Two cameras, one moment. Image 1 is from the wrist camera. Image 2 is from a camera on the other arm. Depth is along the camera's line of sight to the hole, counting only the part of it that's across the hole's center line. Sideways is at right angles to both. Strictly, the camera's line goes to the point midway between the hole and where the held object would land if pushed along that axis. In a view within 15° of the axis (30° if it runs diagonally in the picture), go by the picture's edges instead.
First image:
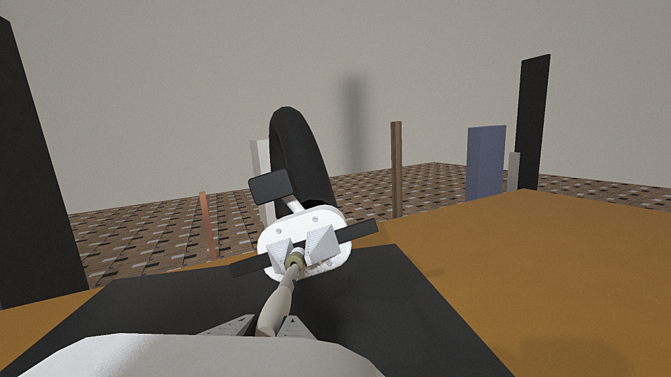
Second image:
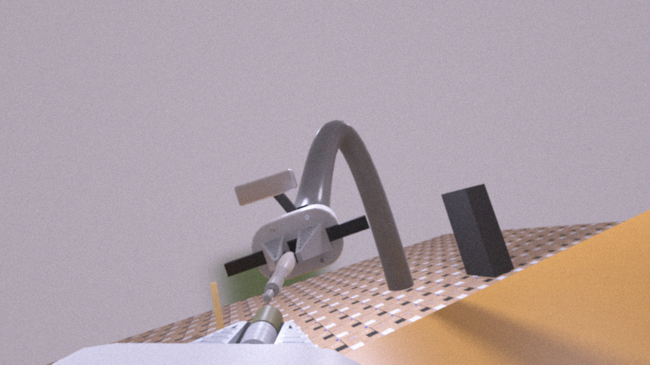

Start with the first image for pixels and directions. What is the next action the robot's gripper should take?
Shift the grasped piece 1.4 mm left and 4.4 mm away from the camera. Then slide it straight in.
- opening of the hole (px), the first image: (293, 264)
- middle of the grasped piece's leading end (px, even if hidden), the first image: (295, 266)
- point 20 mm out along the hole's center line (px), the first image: (288, 275)
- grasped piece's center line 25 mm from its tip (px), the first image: (288, 283)
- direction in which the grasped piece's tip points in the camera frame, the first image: [0.01, -0.07, 1.00]
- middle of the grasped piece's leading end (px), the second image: (266, 299)
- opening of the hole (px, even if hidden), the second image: (268, 319)
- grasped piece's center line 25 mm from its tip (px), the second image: (277, 279)
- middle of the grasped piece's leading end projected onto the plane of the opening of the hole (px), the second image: (259, 314)
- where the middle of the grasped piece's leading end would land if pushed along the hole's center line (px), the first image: (298, 259)
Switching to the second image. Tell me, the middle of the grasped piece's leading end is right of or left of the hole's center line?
left
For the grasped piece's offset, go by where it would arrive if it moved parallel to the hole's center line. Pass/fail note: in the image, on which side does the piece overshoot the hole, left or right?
Left
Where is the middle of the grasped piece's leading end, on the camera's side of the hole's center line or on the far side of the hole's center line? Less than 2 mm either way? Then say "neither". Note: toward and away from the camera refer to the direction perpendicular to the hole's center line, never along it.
neither
